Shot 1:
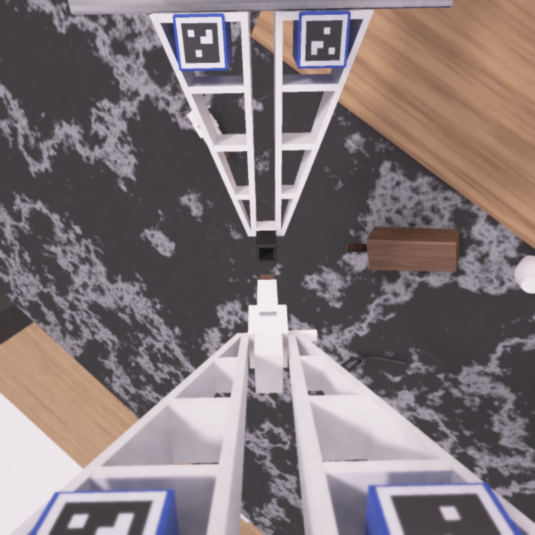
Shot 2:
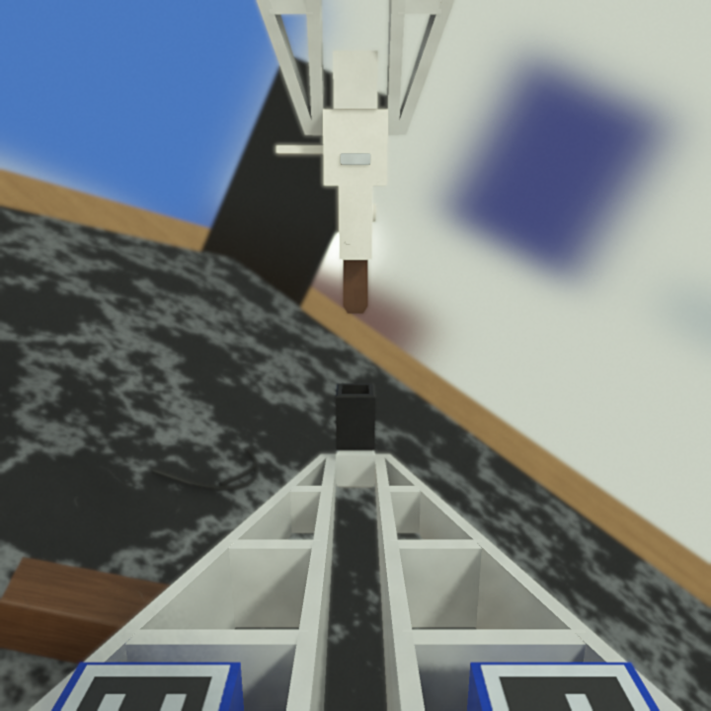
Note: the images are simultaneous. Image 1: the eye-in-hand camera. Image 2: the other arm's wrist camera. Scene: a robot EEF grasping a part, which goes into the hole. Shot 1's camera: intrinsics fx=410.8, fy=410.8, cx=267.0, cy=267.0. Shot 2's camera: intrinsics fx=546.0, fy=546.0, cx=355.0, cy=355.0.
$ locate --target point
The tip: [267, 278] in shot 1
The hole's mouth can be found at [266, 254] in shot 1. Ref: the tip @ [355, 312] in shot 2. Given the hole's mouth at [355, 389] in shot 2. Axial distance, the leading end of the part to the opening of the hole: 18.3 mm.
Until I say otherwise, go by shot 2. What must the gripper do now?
It's lined up and straight, so slide it straight in.
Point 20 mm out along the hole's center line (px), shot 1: [267, 280]
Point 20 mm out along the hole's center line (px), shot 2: [355, 304]
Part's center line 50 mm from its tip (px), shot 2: [355, 64]
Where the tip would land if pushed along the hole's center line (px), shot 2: [355, 389]
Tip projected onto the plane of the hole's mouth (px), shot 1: [266, 254]
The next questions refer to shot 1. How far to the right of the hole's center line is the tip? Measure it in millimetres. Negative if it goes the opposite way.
0.0
